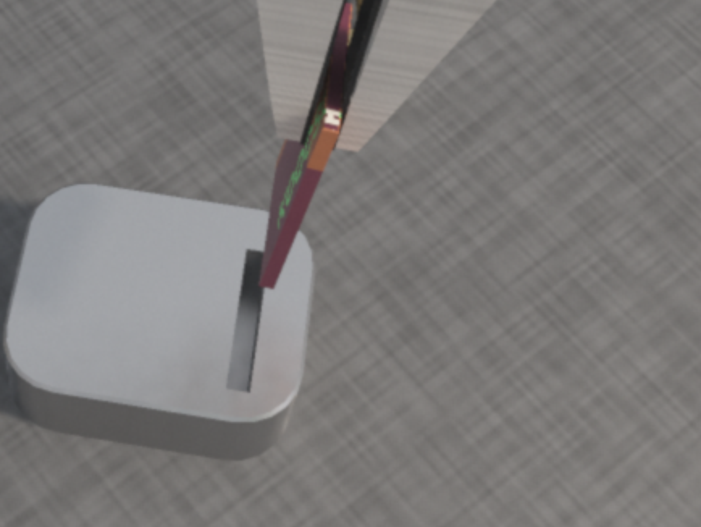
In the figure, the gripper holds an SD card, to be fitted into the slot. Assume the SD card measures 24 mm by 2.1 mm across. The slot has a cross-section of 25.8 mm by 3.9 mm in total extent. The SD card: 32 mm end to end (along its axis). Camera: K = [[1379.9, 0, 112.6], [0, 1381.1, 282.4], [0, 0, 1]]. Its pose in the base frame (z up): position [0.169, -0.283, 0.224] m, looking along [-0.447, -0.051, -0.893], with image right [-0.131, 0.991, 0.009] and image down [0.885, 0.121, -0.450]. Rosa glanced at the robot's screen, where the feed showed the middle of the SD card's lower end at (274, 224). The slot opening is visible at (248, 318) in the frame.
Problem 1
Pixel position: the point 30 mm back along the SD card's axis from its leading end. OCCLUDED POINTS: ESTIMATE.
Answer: (333, 74)

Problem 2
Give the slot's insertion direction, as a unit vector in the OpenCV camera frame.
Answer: [-0.01, 0.45, 0.89]

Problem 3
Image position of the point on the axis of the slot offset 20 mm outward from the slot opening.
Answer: (260, 262)

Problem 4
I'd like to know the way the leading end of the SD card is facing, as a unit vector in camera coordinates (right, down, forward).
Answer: [-0.16, 0.59, 0.79]

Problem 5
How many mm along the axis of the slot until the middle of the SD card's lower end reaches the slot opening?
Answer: 32.1 mm

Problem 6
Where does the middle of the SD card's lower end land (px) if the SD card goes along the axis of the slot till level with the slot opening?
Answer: (252, 319)

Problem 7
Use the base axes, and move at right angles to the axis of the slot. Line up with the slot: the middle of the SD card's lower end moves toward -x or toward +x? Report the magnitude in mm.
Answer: 0.0 mm

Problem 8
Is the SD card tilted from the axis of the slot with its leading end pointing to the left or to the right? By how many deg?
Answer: left, 6°

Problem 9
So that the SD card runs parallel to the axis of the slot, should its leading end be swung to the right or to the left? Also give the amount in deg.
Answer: right, 6°

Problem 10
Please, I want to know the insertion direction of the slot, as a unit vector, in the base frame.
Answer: [0.00, 0.00, -1.00]

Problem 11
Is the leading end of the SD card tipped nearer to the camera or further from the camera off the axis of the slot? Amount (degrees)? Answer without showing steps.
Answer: nearer, 12°

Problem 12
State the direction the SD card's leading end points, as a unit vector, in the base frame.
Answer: [0.19, -0.12, -0.97]

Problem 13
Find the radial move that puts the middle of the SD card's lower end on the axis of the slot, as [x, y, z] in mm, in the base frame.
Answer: [0.0, -0.7, 0.0]
